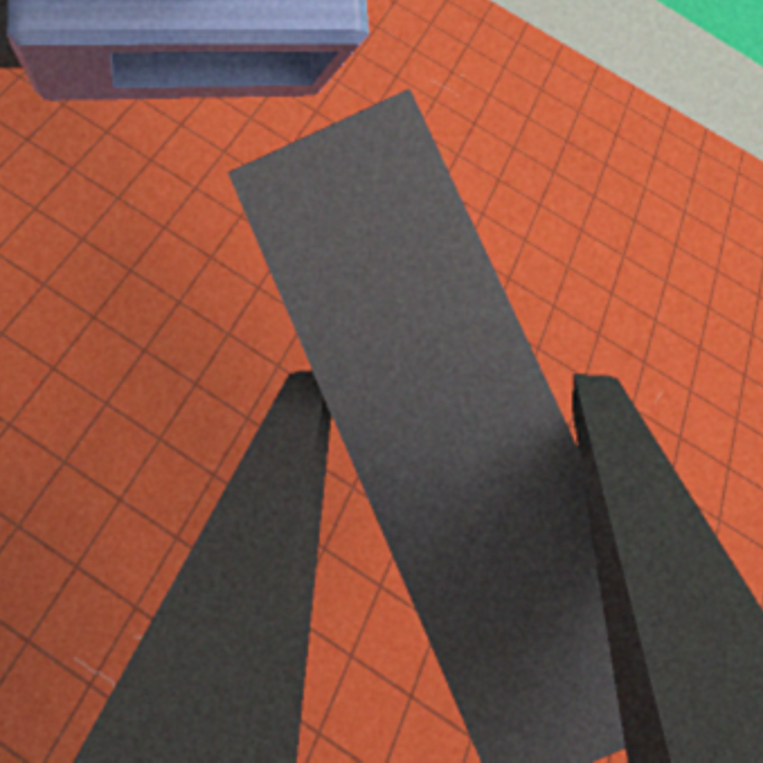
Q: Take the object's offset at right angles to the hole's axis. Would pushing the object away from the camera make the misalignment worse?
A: No
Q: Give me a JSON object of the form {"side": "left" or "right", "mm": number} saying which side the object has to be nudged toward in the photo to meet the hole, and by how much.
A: {"side": "left", "mm": 16.7}
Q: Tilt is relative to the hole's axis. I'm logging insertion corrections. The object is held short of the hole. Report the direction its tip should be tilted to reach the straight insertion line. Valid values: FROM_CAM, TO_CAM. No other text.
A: FROM_CAM
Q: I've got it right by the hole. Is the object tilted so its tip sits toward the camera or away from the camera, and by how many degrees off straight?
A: Tip toward the camera, 3°
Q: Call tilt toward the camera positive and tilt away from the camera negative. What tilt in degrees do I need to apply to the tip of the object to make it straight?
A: -3°
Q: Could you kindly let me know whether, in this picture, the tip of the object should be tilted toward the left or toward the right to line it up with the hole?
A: The tip should be tilted toward the right.
